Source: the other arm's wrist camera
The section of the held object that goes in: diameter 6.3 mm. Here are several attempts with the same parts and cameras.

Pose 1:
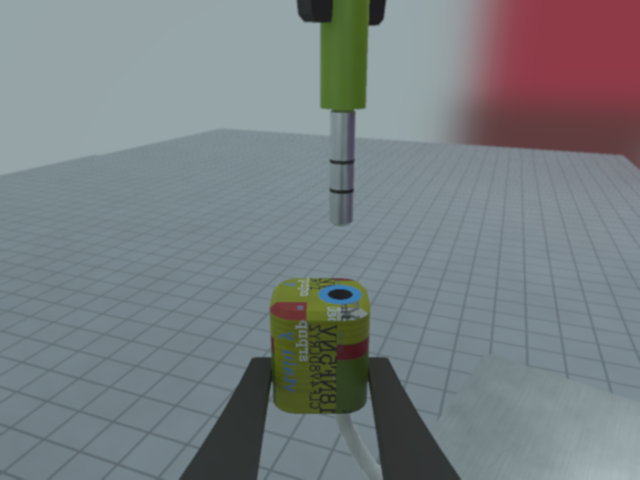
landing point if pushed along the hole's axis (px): [340, 294]
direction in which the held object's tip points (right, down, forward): [0.00, 0.94, 0.34]

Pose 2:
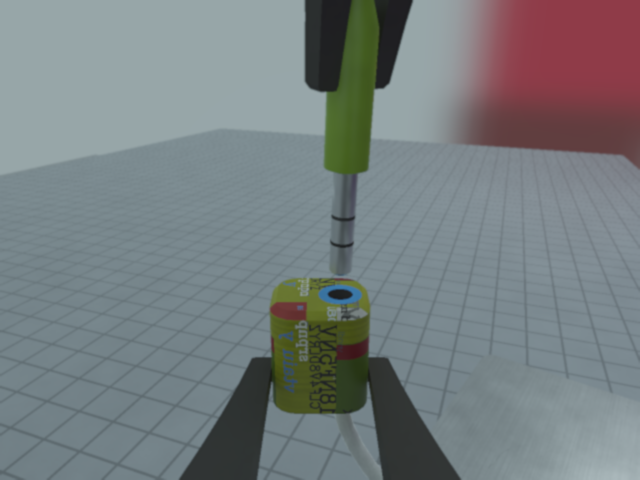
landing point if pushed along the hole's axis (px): [339, 293]
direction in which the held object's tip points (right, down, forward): [-0.03, 0.90, 0.42]
